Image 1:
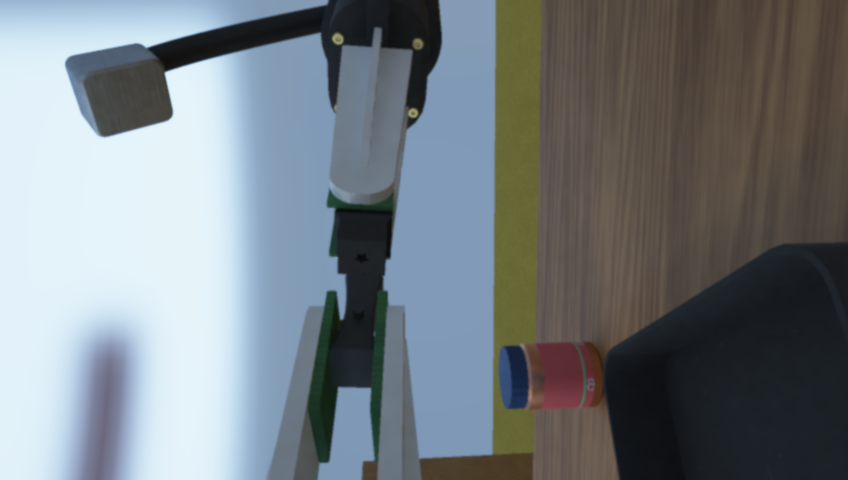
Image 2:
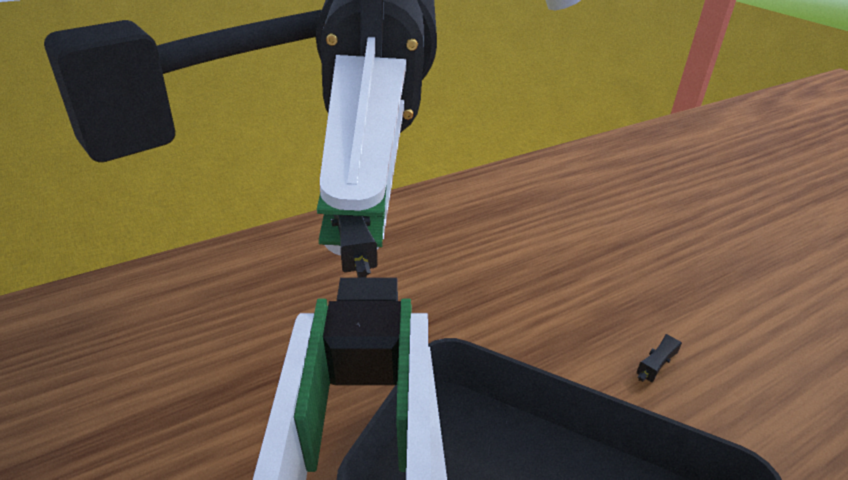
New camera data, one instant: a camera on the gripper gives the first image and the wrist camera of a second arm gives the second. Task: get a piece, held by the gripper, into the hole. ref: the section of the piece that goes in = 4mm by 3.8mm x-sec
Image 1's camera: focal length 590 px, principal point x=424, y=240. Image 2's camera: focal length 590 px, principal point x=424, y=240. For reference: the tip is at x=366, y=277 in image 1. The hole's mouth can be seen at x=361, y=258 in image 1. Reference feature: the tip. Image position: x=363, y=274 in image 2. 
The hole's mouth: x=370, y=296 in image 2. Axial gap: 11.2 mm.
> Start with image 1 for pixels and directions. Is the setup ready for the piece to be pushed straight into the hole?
No. Tilt the piece's rear end 14° farther from the camera, pivoting on its tip. Shift the piece 2.0 mm left and 3.0 mm farther from the camera. Then guide it straight in.
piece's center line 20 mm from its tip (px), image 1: x=360, y=316
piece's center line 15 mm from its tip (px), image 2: x=355, y=241
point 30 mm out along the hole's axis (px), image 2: x=377, y=228
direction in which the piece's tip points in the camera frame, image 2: [0.24, 0.62, -0.74]
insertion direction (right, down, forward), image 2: [0.00, 0.63, -0.78]
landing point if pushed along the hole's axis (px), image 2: x=360, y=302
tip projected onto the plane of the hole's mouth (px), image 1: x=368, y=251
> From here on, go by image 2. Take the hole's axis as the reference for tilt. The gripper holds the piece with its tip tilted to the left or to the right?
The tip is tilted to the right.
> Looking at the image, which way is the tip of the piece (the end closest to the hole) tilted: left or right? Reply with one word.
right
